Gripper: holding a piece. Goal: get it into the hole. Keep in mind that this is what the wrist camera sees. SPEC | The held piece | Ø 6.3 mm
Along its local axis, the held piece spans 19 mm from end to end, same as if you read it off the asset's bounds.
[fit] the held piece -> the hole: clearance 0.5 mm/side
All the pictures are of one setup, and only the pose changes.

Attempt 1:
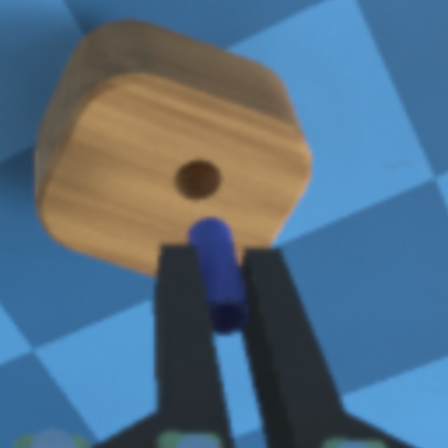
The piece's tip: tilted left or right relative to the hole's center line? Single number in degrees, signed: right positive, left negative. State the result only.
0
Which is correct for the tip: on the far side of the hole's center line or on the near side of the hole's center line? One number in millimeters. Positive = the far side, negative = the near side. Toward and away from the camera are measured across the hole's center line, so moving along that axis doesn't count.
+0.1
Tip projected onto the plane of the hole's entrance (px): (197,180)

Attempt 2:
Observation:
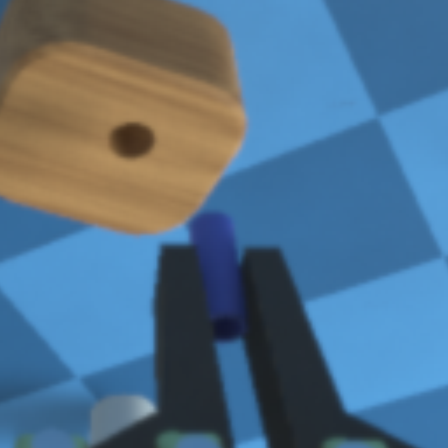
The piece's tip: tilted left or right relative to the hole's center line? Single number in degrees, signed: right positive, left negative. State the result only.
0
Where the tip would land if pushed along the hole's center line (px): (199,140)

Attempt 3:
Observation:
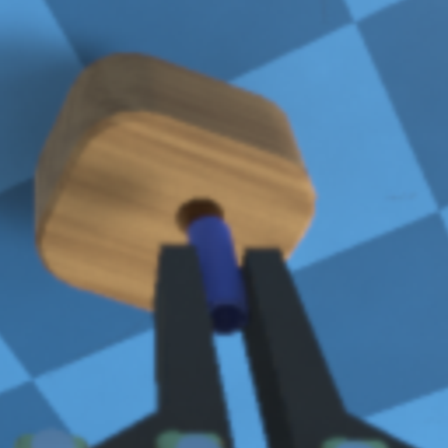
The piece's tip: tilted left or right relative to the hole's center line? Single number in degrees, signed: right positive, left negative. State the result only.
0
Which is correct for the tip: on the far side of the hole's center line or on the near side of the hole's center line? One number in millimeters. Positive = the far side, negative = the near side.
-3.3
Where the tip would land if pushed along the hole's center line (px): (201,198)

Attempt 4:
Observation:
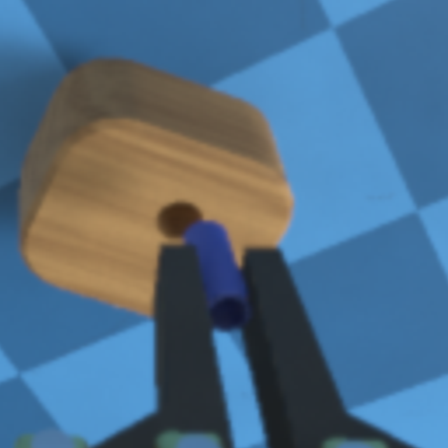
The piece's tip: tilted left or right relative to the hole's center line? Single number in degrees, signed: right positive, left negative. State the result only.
-3
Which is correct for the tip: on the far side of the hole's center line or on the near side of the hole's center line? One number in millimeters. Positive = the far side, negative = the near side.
-4.8
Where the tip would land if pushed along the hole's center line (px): (196,192)

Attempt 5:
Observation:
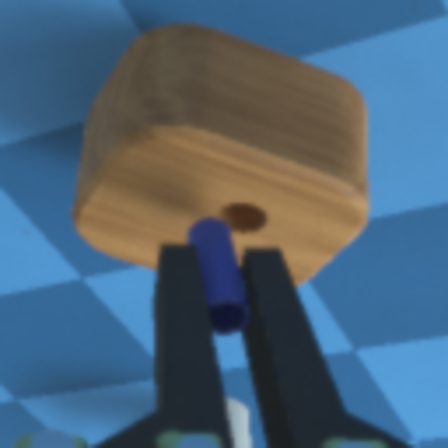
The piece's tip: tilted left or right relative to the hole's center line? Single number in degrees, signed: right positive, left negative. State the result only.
-9
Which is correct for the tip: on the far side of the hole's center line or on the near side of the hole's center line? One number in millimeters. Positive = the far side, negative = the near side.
-0.9
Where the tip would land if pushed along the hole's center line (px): (210,212)

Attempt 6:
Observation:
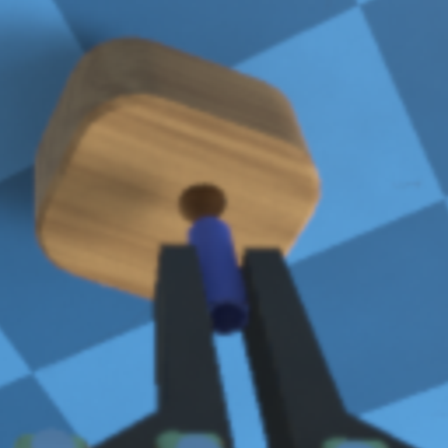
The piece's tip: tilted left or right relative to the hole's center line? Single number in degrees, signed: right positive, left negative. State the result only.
0
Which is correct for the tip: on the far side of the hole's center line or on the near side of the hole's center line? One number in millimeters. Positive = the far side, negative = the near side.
0.0
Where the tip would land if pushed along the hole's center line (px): (201,203)

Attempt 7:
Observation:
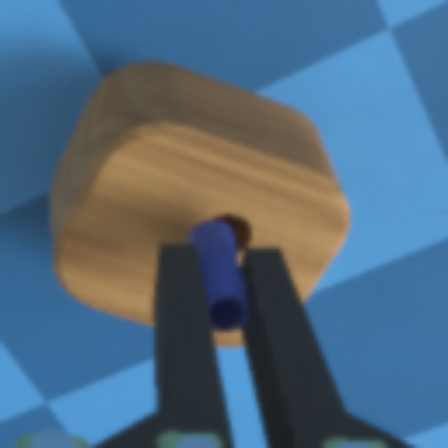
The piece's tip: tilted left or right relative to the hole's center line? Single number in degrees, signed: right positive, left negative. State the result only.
0
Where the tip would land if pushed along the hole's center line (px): (210,237)
